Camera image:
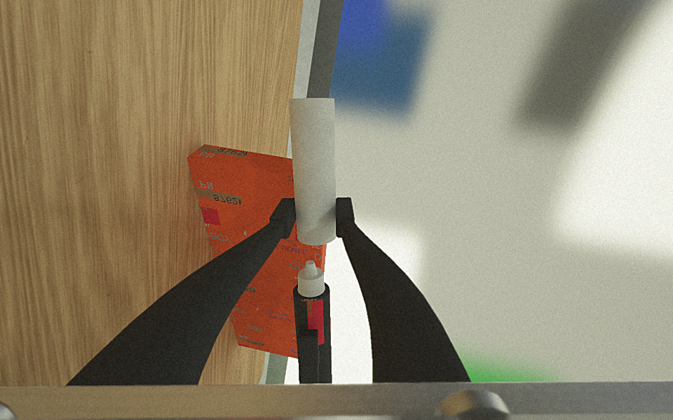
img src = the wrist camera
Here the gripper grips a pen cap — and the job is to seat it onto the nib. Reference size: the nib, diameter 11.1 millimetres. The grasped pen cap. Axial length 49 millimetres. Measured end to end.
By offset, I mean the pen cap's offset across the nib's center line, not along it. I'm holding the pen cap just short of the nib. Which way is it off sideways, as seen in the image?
Right.
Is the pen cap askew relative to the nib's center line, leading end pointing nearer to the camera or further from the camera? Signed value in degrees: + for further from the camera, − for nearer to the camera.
0
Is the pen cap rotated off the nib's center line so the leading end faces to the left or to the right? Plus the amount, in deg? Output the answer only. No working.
0 degrees
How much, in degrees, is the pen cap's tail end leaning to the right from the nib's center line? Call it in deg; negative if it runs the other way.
0
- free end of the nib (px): (310, 262)
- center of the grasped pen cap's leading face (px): (316, 237)
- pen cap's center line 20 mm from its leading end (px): (314, 186)
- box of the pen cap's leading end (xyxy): [297, 229, 336, 245]
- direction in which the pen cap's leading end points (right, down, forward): [0.01, 0.94, 0.33]
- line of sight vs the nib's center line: 61 degrees
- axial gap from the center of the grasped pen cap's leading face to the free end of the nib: 11 mm
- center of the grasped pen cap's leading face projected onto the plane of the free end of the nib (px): (317, 261)
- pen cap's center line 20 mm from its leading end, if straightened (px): (314, 186)
